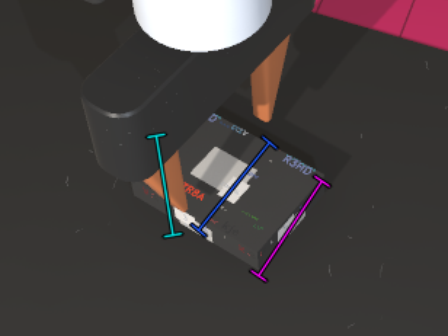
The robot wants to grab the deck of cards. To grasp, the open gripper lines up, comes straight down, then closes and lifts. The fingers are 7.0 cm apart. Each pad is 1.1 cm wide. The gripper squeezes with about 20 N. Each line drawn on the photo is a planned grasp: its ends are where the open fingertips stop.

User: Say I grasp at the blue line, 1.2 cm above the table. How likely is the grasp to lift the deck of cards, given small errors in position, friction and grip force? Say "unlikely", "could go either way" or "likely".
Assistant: likely
